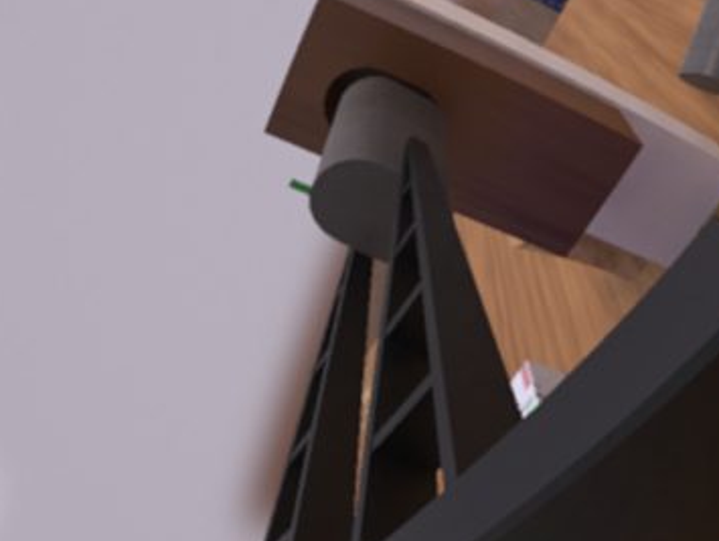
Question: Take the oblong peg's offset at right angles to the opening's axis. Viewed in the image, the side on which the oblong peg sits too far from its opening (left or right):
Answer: Right
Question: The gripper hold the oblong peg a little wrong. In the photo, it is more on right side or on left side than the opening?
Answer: Right side
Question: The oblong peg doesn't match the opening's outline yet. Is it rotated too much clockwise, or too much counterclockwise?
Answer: It's rotated too much clockwise.
